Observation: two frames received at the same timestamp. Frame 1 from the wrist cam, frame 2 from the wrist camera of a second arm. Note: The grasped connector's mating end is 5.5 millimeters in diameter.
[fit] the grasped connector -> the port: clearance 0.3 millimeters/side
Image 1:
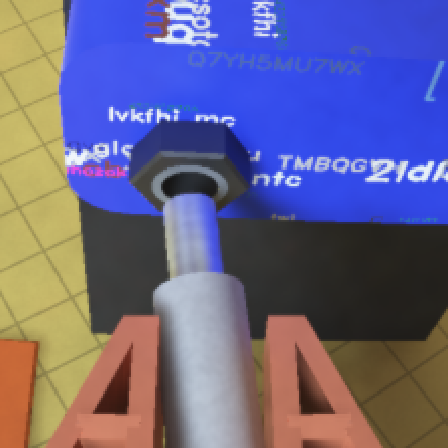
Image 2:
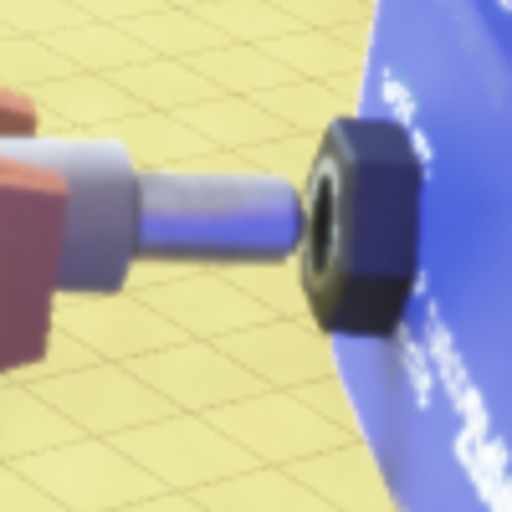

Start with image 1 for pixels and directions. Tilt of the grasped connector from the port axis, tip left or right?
Left
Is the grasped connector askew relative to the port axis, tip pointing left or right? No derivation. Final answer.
Left
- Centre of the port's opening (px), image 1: (189, 187)
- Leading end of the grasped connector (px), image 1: (188, 201)
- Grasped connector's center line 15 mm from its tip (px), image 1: (202, 330)
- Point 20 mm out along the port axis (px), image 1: (187, 360)
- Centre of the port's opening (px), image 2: (322, 224)
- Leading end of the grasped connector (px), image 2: (293, 221)
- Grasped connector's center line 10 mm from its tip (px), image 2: (131, 218)
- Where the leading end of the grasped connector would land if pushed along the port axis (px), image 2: (322, 223)
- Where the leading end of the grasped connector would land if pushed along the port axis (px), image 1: (189, 187)
